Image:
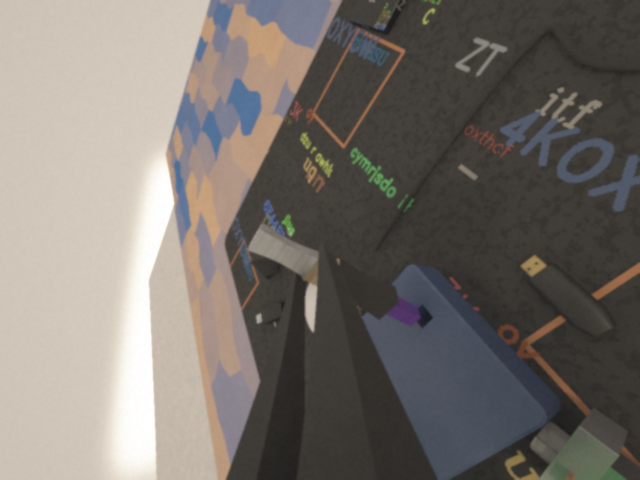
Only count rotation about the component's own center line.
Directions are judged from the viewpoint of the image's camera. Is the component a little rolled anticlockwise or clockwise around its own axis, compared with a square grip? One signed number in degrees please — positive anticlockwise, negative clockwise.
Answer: -3

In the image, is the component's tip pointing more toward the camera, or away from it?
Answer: Away
